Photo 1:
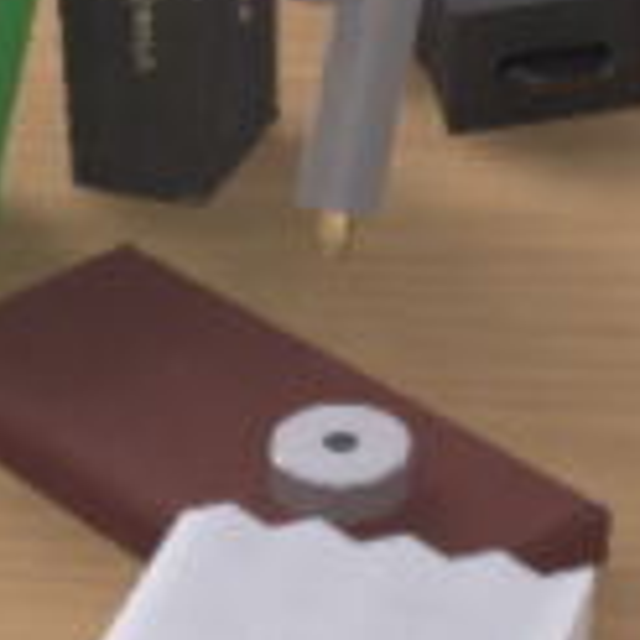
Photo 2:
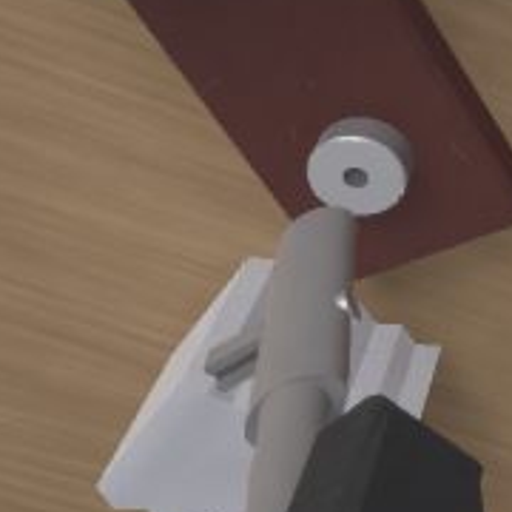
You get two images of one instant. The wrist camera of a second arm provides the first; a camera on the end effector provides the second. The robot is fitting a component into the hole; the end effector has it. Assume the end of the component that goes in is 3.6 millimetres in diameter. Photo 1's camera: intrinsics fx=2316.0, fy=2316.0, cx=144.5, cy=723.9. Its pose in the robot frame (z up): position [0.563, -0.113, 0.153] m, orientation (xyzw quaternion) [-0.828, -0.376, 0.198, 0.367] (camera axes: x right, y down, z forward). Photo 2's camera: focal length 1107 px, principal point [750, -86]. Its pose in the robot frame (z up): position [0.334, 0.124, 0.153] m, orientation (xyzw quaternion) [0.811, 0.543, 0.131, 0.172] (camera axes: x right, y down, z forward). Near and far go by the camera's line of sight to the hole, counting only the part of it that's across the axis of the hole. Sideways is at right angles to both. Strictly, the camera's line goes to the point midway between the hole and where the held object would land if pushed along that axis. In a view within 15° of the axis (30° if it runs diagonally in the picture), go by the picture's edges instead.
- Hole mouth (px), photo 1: [340, 441]
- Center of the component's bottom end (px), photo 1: [330, 256]
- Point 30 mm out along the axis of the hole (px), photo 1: [341, 186]
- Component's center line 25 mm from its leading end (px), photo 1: [376, 9]
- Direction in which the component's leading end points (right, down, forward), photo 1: [-0.15, 0.92, 0.37]
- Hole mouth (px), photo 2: [355, 178]
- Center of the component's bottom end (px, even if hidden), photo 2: [320, 218]
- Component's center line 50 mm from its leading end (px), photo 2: [292, 444]
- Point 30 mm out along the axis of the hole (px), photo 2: [286, 325]
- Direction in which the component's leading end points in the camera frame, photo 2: [-0.31, -0.17, 0.93]
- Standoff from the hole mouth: 18.0 mm
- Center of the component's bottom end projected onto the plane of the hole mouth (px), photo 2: [359, 138]
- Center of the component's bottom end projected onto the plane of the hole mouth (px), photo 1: [330, 403]
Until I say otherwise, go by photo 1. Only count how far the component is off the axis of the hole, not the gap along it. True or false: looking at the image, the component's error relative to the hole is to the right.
False
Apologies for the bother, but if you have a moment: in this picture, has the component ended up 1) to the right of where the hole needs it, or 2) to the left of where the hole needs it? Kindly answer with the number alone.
2
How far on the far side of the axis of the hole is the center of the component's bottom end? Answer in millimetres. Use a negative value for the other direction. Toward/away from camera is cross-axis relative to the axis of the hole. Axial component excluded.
7.5
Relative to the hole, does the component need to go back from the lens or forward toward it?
Forward toward the lens, 7.5 mm.
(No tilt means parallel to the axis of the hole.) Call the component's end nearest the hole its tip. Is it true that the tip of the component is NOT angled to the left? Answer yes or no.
no
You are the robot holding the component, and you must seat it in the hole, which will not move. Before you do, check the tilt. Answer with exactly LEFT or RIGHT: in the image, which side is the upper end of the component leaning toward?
RIGHT
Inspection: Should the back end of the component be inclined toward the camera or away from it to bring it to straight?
The back end should be inclined 19° toward the camera.
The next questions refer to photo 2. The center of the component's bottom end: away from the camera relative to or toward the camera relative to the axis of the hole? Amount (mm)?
Toward, 7.3 mm
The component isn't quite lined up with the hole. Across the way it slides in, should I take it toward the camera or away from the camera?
away
